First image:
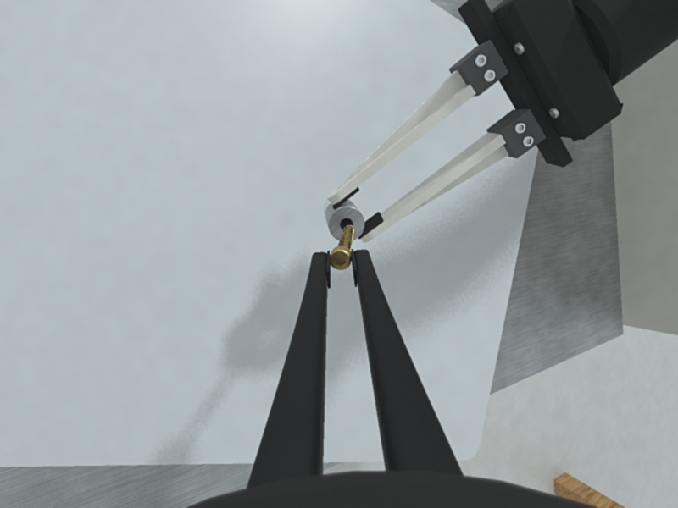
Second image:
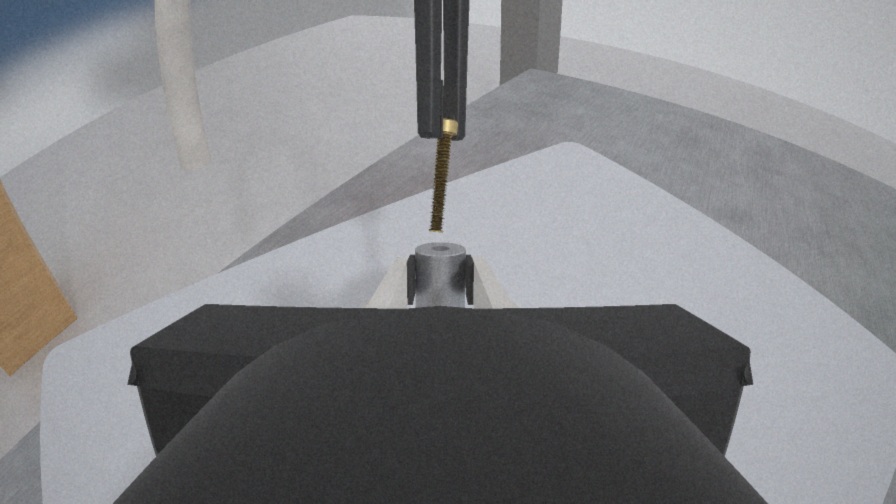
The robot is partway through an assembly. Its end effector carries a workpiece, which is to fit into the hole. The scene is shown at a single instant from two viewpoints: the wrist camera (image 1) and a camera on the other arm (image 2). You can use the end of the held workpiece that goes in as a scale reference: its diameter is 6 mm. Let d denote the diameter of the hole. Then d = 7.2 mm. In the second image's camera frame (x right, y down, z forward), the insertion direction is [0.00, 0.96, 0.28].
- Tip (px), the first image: (349, 230)
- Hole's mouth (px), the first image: (346, 224)
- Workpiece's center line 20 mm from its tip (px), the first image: (345, 242)
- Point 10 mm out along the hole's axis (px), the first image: (348, 228)
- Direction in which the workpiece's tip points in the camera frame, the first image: [0.12, -0.35, 0.93]
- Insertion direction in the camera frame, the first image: [-0.10, -0.29, 0.95]
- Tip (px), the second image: (435, 231)
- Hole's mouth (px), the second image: (440, 248)
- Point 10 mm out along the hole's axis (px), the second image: (440, 223)
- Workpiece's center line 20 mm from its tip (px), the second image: (440, 179)
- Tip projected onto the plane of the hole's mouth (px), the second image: (435, 248)
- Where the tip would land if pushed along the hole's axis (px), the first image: (348, 227)
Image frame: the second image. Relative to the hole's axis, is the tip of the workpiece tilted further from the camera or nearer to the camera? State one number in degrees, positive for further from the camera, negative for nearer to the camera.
-12
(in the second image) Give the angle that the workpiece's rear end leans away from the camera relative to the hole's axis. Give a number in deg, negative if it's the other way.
+12
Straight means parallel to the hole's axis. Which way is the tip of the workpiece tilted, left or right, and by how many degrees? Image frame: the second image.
Left, 5 degrees
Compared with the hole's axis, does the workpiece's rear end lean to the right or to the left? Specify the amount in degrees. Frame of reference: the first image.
Left, 12 deg
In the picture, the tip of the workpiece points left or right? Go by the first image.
right
